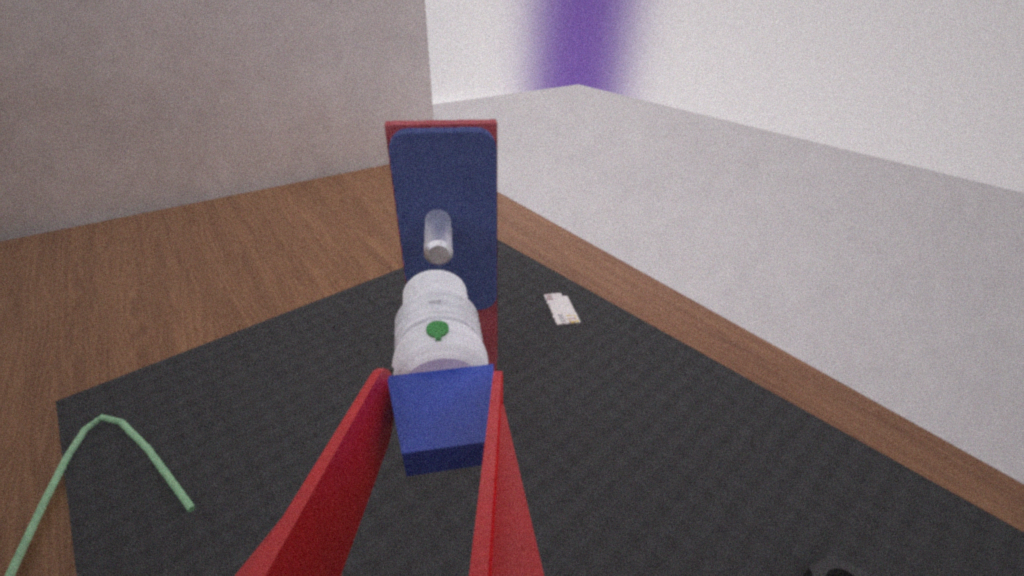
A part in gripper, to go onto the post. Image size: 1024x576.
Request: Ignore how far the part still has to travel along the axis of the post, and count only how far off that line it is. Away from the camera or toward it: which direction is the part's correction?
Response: Toward the camera.
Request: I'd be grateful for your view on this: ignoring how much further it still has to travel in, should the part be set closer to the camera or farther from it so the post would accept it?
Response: closer
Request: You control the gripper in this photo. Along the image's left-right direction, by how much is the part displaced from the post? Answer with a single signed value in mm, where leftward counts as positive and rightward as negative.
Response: +1.4 mm
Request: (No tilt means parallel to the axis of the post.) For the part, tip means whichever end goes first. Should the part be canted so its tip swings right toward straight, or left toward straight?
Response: Right
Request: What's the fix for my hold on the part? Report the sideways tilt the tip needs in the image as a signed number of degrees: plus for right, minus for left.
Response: 3°
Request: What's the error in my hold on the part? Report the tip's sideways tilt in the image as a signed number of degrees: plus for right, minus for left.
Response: -3°
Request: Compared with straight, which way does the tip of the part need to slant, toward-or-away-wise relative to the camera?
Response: Away from the camera
